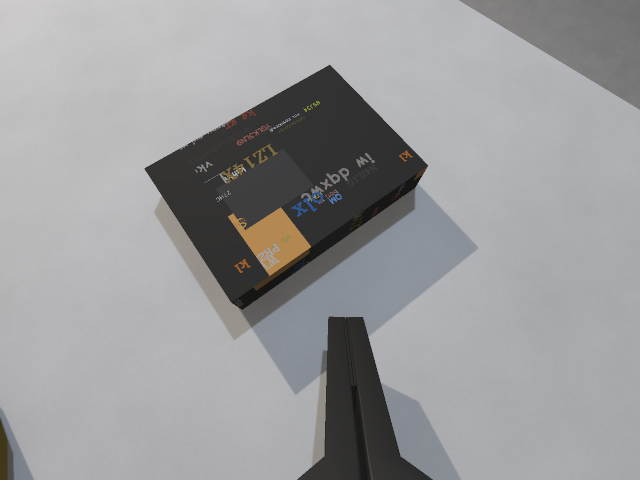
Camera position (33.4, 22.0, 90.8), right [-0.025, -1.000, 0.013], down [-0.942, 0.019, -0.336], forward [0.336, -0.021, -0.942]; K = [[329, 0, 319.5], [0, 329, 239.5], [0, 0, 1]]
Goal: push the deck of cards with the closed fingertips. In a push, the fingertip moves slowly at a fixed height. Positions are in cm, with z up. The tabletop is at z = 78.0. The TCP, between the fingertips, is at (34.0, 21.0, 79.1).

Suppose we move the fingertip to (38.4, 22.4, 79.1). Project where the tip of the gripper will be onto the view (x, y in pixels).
(303, 219)

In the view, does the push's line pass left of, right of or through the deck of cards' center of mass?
Through it

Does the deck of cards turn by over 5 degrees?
No

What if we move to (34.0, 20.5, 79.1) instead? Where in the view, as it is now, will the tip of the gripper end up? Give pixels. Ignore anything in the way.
(360, 337)

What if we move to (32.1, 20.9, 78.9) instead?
(349, 397)
